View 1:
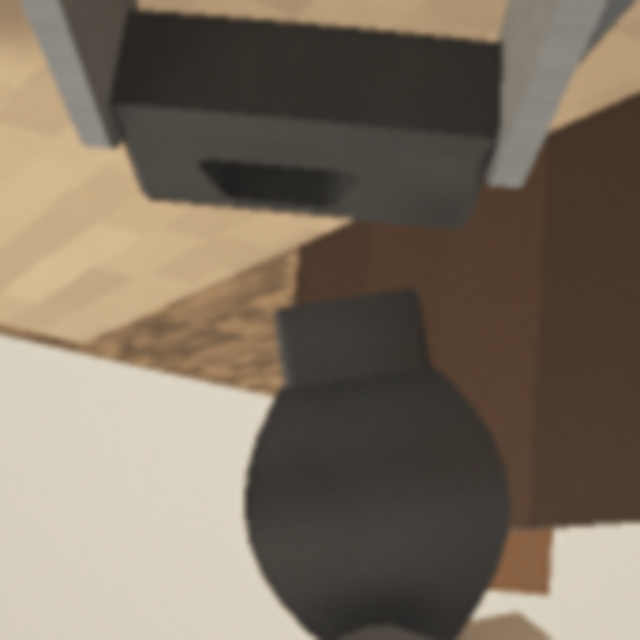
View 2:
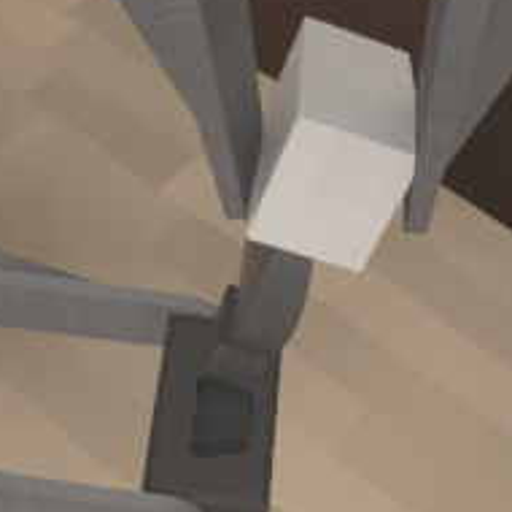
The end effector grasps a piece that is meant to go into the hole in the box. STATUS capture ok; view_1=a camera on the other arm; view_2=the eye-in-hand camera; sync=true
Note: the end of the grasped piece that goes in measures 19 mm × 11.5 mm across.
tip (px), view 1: (343, 301)
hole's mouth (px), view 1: (278, 185)
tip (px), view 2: (235, 349)
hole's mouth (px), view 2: (222, 417)
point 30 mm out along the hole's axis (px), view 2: (233, 359)
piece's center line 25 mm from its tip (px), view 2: (270, 271)
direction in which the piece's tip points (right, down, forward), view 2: [-0.38, 0.67, 0.64]
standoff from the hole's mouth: 15.4 mm
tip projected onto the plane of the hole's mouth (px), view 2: (229, 379)
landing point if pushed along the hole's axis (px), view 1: (354, 193)
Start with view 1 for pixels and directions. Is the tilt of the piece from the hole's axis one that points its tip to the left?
yes
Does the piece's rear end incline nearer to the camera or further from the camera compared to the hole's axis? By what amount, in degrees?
11° further
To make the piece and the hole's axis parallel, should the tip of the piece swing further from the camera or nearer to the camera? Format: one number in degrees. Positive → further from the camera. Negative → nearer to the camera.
11
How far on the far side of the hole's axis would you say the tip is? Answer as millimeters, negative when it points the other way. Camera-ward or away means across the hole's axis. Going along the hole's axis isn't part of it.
0.3
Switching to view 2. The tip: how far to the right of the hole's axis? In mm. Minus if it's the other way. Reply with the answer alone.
0.1
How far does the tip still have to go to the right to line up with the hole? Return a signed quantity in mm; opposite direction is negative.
-0.1
